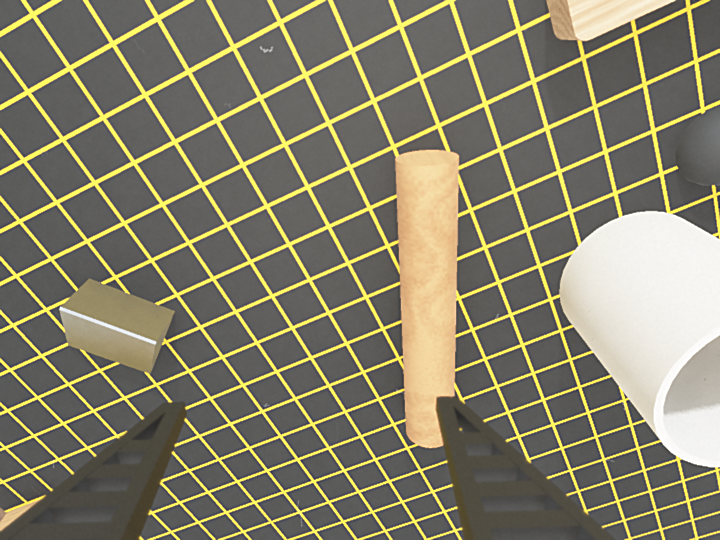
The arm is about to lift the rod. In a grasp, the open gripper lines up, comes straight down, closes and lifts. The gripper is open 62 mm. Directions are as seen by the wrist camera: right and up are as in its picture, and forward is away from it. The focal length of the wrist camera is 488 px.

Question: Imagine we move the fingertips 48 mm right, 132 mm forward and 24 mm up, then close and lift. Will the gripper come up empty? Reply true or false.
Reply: true

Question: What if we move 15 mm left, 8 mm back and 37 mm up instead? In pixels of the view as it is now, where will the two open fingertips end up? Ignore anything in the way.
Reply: [108, 257] and [377, 253]

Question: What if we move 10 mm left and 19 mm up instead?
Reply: [146, 330] and [396, 325]

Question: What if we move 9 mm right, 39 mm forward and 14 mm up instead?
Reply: [256, 331] and [445, 327]

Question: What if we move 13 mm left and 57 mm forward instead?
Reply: [206, 364] and [376, 360]

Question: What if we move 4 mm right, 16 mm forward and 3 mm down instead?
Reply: [221, 401] and [442, 397]

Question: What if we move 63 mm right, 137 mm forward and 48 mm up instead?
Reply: [397, 244] and [514, 242]

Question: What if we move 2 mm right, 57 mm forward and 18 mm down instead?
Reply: [248, 413] and [418, 410]

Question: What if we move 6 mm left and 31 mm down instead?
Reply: [161, 532] and [411, 525]
